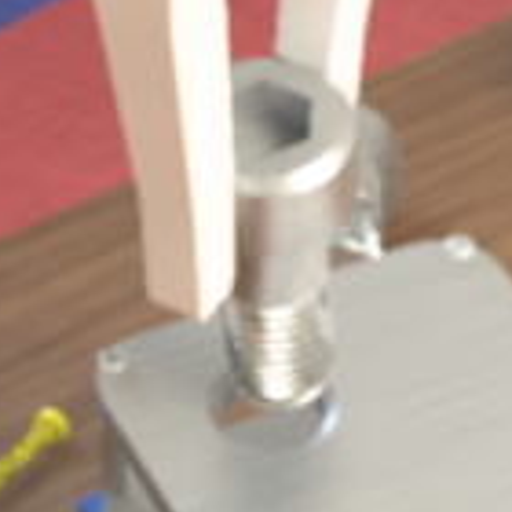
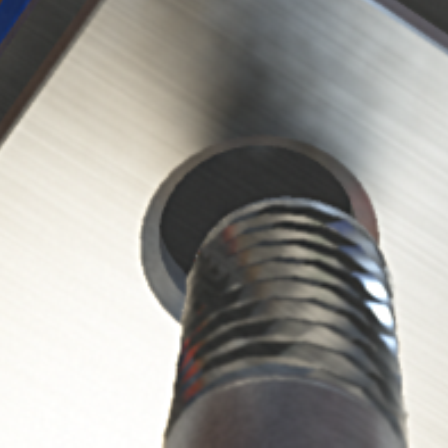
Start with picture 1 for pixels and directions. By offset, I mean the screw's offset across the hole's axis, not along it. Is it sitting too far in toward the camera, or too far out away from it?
Too far out away from it
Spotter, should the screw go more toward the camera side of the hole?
Yes
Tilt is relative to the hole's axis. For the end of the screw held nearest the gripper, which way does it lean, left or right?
left
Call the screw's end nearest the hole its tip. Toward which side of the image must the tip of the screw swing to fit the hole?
Left
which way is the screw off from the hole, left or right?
right
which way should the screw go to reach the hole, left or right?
left
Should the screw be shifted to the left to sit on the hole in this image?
Yes
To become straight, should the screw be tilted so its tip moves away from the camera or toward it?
It should be tilted so its tip moves toward the camera.
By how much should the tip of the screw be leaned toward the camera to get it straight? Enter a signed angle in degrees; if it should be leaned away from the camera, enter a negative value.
6°
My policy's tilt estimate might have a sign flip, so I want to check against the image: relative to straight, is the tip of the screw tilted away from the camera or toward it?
The tip is tilted away from the camera.
